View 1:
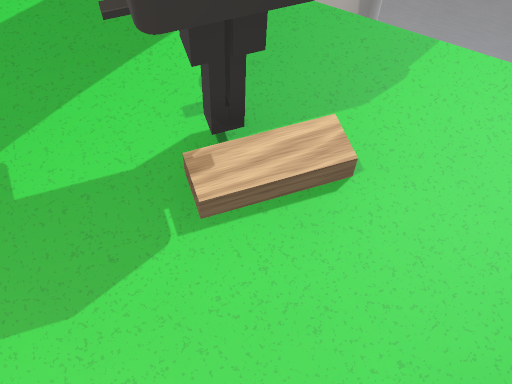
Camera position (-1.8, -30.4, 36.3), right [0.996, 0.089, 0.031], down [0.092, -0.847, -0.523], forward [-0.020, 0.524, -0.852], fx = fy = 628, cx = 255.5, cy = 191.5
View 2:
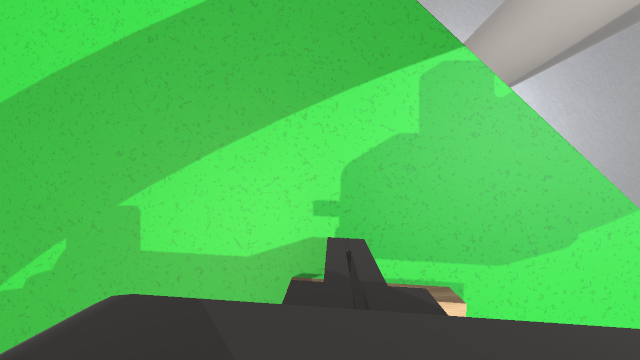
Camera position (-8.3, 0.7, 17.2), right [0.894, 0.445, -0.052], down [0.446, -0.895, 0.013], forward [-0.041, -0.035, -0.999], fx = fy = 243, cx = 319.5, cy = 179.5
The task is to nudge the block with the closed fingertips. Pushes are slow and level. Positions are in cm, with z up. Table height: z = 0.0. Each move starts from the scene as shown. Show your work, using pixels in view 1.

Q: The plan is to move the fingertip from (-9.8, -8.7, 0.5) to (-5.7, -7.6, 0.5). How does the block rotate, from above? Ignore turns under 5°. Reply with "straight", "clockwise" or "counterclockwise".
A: Center of mass: (269, 164)
Path: (148, 186) to (211, 177)
The line of the push goes through the center of mass.
That leaves almost no lever to turn it.
Answer: straight

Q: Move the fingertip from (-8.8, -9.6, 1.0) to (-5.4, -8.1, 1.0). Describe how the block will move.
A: Center of mass: (269, 164)
Path: (160, 194) to (214, 180)
Looking along the push, its line passes 0.1 cm left of the center of mass.
That leaves almost no lever to turn it.
Answer: It slides along with almost no turn.

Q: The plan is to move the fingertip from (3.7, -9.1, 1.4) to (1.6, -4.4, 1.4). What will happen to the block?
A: Center of mass: (269, 164)
Path: (352, 203) to (322, 141)
Looking along the push, its line passes 4.1 cm right of the center of mass.
Pushing on the right turns it counterclockwise.
Answer: It slides, and turns counterclockwise by about 30° (seen from above).

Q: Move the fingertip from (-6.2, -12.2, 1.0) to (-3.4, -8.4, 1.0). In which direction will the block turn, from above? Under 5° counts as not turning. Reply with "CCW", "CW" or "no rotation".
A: Center of mass: (269, 164)
Path: (194, 233) to (245, 187)
Looking along the push, its line passes 0.1 cm left of the center of mass.
The fingertip meets that side 61° from head-on, so it slides along it, and the force ends up left of the center of mass.
That turns it clockwise.
Answer: CW

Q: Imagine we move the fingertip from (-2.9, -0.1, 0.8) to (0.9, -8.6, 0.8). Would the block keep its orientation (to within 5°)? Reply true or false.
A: Center of mass: (269, 164)
Path: (262, 93) to (308, 197)
Looking along the push, its line passes 1.7 cm left of the center of mass.
Pushing on the left turns it clockwise.
Answer: false

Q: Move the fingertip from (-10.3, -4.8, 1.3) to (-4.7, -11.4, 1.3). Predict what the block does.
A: Center of mass: (269, 164)
Path: (150, 131) to (219, 222)
Looking along the push, its line passes 5.3 cm right of the center of mass.
Pushing on the right turns it counterclockwise.
Answer: It slides, and turns counterclockwise by about 45° (seen from above).

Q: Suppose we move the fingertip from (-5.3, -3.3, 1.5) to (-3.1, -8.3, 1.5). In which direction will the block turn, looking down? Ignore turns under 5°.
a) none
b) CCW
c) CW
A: Center of mass: (269, 164)
Path: (223, 120) to (248, 182)
Looking along the push, its line passes 1.9 cm right of the center of mass.
Pushing on the right turns it counterclockwise.
Answer: b

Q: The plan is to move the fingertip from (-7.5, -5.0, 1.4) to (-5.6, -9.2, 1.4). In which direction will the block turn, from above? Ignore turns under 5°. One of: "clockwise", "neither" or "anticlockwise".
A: Center of mass: (269, 164)
Path: (189, 136) to (208, 191)
Looking along the push, its line passes 4.5 cm right of the center of mass.
Pushing on the right turns it counterclockwise.
Answer: anticlockwise
